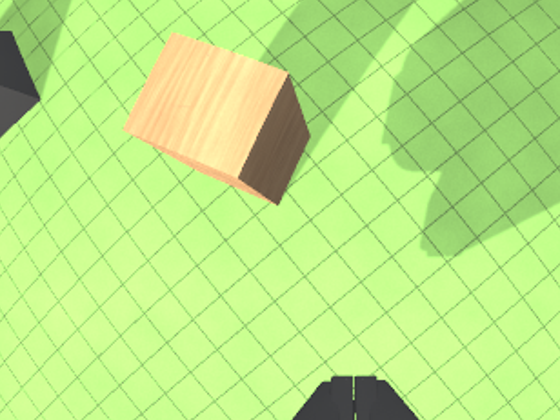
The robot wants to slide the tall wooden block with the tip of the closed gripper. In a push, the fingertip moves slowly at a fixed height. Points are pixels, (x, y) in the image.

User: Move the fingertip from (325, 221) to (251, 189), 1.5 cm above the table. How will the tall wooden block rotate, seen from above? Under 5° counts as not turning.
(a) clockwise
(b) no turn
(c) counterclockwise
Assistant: a
